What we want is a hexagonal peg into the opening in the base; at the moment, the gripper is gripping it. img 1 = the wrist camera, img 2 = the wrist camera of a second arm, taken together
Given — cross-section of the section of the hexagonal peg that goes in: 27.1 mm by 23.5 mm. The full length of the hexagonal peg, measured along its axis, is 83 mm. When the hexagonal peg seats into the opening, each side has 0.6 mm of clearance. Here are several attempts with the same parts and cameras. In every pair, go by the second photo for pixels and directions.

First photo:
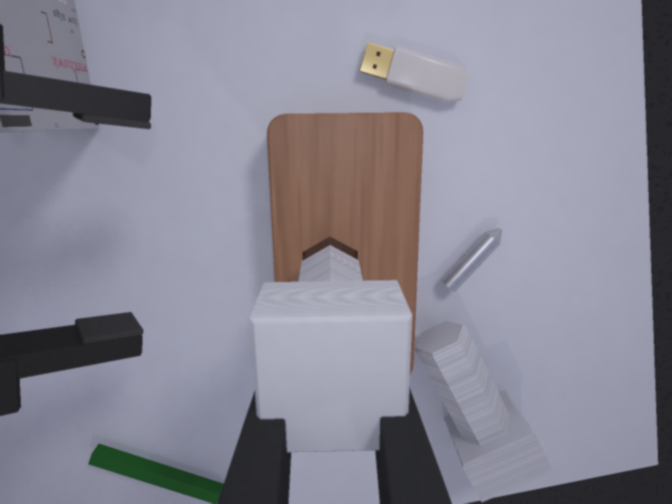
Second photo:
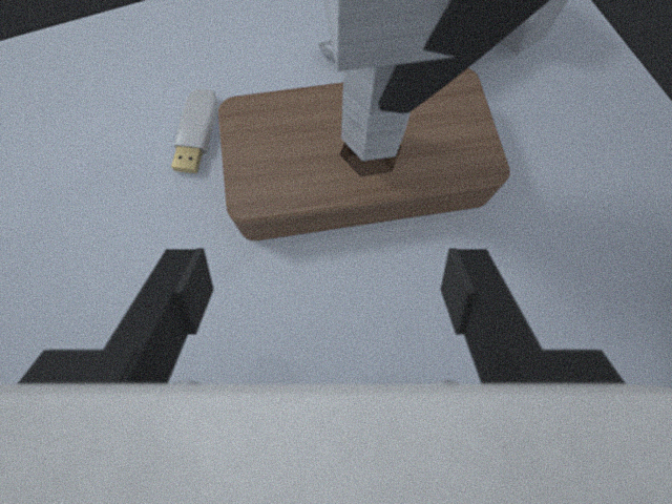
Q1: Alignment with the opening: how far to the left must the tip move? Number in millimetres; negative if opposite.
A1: 0

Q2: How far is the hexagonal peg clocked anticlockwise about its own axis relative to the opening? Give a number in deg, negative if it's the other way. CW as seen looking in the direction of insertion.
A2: 0.0

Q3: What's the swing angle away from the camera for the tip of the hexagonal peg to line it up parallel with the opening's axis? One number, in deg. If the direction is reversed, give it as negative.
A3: 0.0
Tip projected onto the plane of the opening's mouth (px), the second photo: (370, 150)
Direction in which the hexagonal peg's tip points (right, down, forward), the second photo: [-0.01, 0.30, 0.95]

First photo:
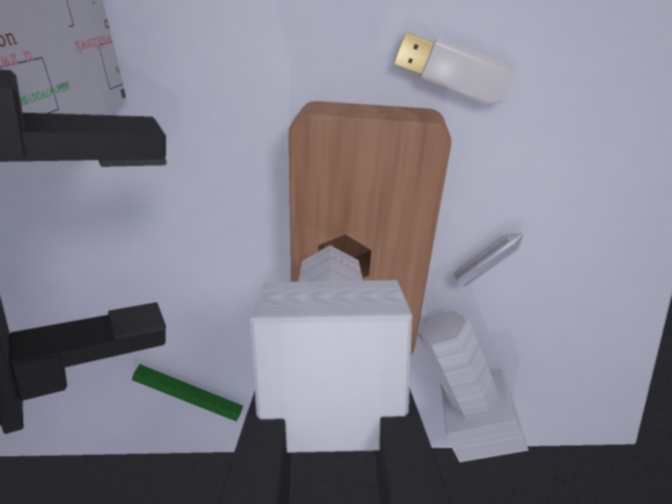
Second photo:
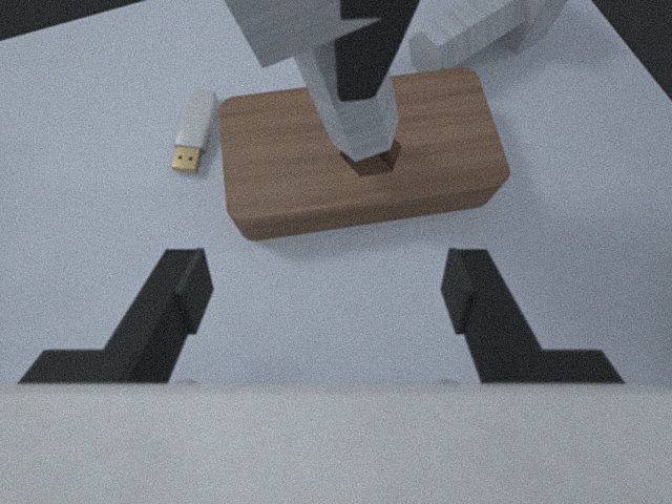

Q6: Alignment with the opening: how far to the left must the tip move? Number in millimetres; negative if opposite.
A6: -3

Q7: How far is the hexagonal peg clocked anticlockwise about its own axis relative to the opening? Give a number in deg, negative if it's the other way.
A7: 3.6

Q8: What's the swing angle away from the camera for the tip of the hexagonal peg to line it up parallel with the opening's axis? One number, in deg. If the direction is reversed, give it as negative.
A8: 1.2
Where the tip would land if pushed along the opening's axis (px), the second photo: (362, 159)
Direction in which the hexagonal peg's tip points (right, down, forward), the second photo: [0.27, 0.35, 0.90]

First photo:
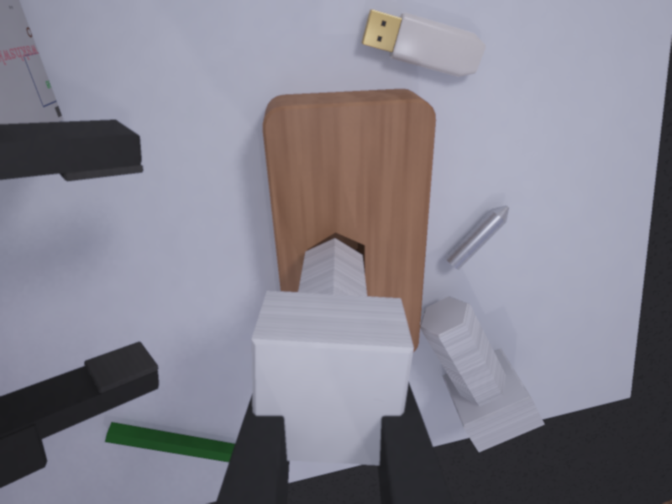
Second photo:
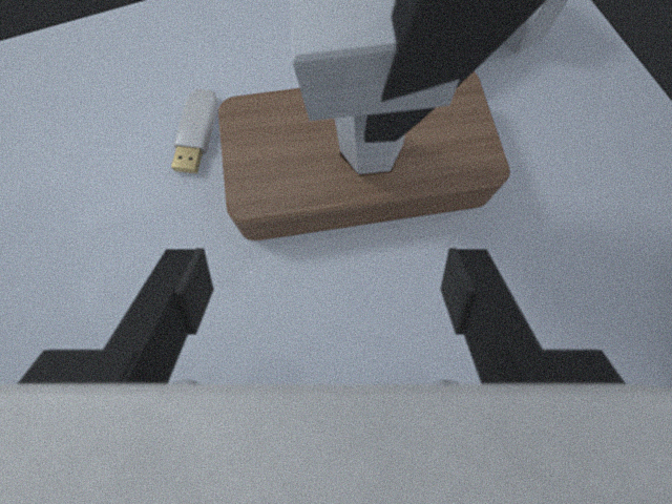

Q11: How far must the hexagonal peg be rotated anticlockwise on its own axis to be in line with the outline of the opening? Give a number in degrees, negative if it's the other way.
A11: 5.6

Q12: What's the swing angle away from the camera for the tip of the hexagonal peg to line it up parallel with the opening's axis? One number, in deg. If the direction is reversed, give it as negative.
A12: -7.4
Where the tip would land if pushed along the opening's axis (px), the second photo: (370, 154)
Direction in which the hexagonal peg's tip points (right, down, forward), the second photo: [0.09, 0.19, 0.98]

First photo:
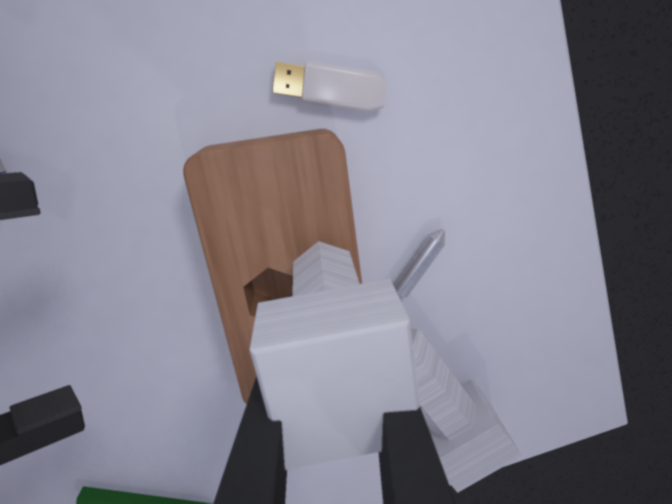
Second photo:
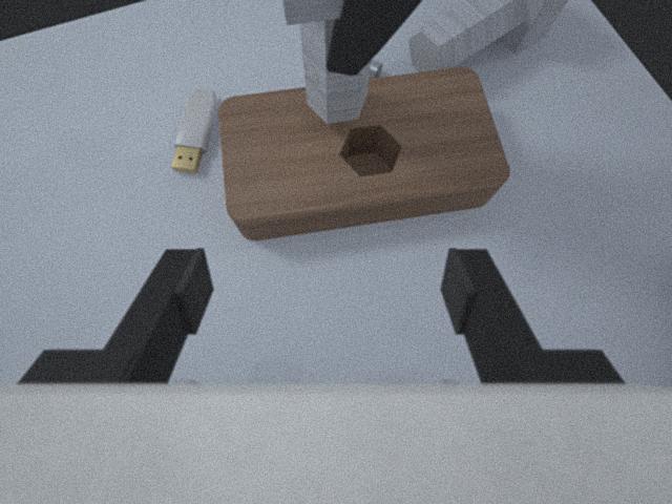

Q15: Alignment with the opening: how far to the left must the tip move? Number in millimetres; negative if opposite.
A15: -17

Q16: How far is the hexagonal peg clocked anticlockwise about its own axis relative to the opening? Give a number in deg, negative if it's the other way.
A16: 1.5

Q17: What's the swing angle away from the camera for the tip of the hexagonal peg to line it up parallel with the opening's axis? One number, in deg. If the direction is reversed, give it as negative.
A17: 0.0
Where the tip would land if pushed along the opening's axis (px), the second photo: (337, 109)
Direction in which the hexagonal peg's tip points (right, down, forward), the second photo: [-0.01, 0.30, 0.95]

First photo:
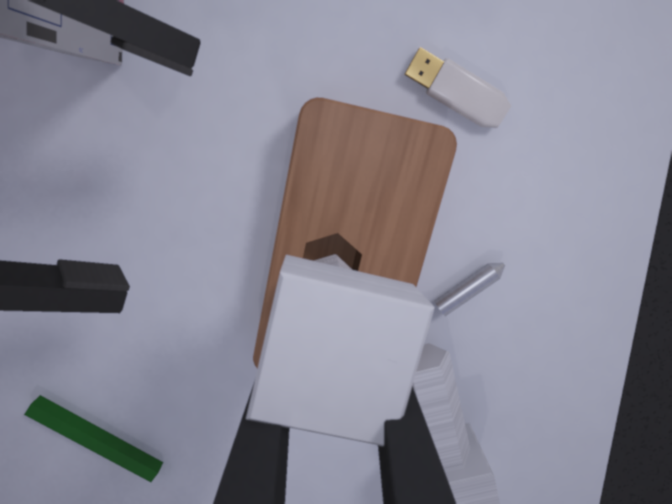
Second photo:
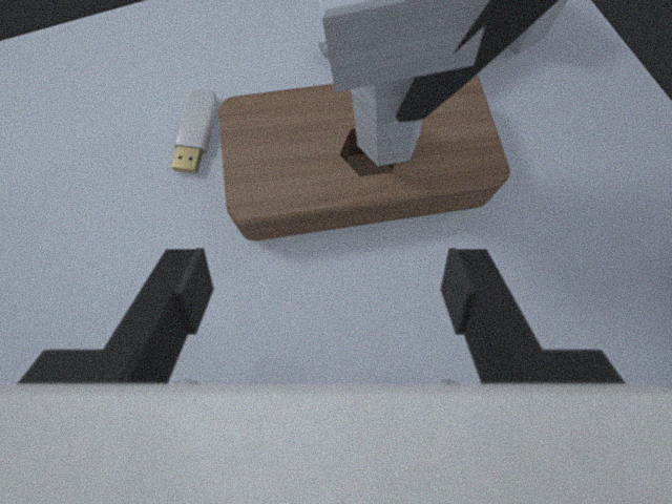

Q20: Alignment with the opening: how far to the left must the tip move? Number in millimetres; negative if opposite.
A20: 7

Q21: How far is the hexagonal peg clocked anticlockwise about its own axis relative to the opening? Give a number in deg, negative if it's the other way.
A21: -1.6

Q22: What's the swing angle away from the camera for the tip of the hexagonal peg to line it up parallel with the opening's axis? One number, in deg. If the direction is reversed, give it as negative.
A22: -2.3
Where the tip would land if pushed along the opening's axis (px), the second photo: (387, 147)
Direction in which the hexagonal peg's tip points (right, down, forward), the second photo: [0.12, 0.29, 0.95]

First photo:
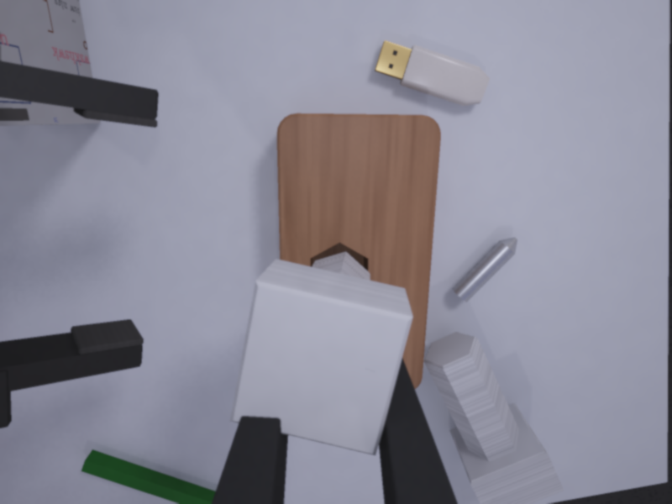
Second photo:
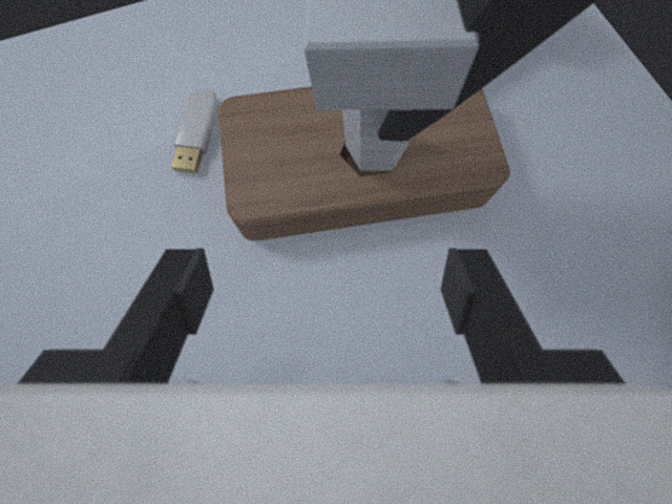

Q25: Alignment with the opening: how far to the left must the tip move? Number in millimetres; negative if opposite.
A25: 2

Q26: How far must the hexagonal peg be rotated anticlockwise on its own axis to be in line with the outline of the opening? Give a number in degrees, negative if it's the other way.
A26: 11.4

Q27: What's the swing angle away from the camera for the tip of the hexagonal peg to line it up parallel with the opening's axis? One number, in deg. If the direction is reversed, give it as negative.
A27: -6.5
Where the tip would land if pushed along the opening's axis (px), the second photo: (375, 149)
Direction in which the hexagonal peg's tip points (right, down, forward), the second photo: [0.07, 0.20, 0.98]
